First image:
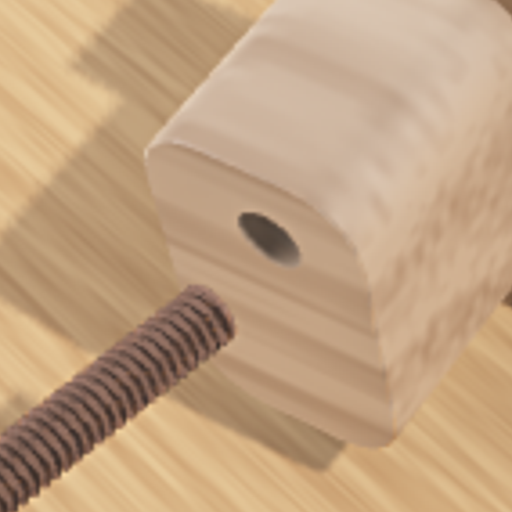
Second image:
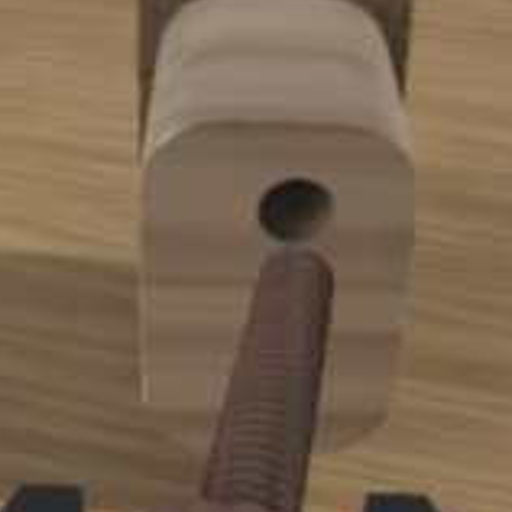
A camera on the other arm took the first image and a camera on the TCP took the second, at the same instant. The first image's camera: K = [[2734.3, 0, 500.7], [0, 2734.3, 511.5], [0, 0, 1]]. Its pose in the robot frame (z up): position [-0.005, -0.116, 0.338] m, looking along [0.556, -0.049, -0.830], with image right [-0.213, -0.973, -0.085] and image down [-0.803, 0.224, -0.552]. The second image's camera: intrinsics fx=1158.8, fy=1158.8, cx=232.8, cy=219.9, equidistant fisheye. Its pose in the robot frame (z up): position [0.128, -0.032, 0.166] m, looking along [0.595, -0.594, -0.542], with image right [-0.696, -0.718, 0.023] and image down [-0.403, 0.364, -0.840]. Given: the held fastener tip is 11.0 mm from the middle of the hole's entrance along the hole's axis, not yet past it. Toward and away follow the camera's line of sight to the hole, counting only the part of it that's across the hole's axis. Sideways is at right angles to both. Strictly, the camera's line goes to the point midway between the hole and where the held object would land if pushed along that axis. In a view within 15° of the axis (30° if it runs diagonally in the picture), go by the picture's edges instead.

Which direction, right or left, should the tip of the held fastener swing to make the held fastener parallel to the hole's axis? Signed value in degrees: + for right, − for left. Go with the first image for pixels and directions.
-11

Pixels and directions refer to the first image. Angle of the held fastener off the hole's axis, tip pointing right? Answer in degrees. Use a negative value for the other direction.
+11

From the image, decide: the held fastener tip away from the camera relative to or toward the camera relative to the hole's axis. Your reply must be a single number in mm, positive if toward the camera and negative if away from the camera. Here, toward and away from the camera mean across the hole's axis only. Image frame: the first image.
-0.9

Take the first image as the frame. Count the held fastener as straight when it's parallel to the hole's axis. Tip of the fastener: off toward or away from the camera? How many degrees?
Away, 2°

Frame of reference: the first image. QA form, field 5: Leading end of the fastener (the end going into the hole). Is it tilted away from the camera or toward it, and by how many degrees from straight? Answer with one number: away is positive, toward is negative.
2°
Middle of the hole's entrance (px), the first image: (269, 240)
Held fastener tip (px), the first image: (213, 311)
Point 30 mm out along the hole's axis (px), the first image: (113, 428)
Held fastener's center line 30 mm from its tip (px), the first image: (17, 465)
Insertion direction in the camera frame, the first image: [0.53, -0.73, 0.43]
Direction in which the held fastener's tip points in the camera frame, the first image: [0.65, -0.59, 0.48]
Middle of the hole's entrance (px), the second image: (297, 213)
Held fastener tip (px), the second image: (297, 278)
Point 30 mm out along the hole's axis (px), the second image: (308, 394)
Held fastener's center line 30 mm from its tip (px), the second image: (261, 451)
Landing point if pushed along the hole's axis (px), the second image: (293, 219)
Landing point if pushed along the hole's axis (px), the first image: (268, 244)
